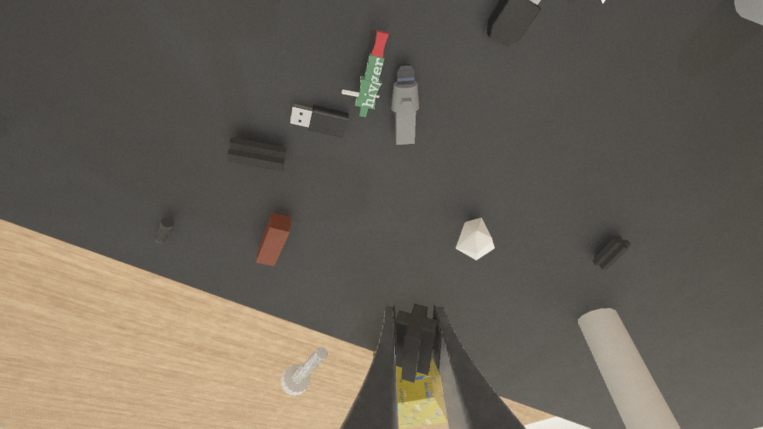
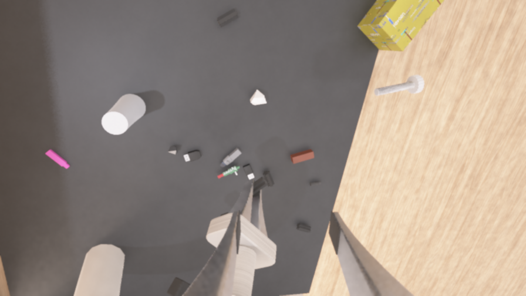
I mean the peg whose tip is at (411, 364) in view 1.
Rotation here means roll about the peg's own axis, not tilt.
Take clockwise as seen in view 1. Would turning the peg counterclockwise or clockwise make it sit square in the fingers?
counterclockwise

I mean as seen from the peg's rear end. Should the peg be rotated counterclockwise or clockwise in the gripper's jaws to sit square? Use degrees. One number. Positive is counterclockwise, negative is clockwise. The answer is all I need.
+17.0

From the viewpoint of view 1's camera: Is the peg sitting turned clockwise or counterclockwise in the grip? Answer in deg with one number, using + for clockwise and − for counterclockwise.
+17.0

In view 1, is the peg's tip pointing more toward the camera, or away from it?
away
